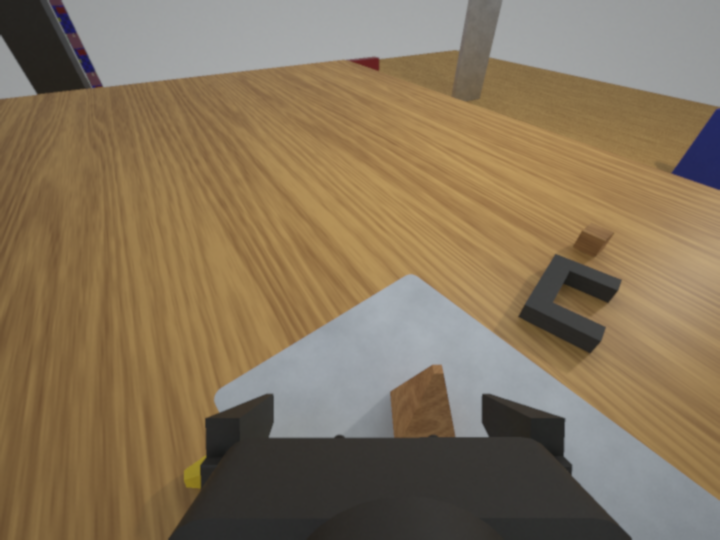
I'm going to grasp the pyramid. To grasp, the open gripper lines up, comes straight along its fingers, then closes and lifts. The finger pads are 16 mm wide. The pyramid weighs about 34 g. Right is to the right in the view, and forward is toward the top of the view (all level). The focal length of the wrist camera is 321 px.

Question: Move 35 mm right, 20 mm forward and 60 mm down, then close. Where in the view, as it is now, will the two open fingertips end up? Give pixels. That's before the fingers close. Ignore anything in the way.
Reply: [345, 416] and [501, 416]

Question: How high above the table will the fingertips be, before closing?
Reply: 21 mm

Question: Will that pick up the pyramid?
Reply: Yes.
